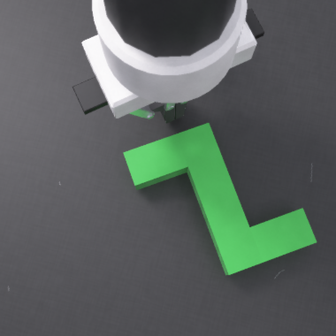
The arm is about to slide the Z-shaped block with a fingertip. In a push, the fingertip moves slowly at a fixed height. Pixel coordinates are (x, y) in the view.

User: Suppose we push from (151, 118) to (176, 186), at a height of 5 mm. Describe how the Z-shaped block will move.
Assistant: It slides, and turns counterclockwise by about 15° (seen from above).
